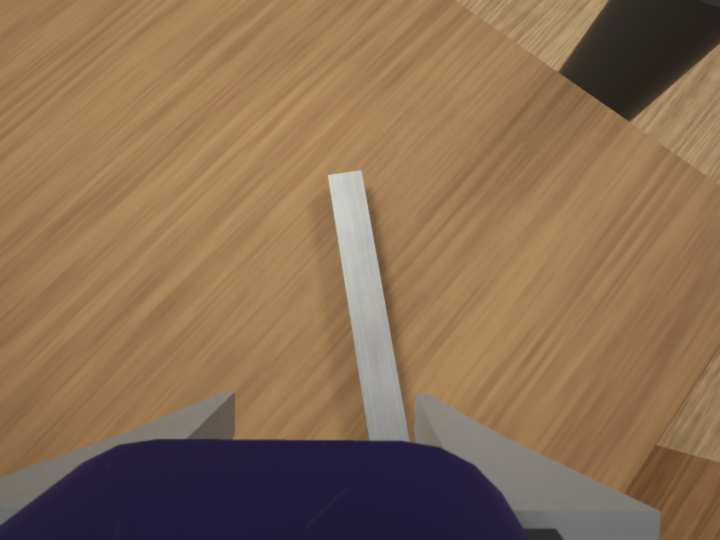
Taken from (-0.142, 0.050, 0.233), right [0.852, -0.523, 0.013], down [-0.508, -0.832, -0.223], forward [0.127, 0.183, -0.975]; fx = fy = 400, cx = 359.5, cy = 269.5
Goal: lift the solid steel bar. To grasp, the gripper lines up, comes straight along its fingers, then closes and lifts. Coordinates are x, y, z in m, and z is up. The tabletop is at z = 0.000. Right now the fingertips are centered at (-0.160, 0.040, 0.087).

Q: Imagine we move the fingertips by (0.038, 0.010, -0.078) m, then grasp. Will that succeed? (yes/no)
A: yes
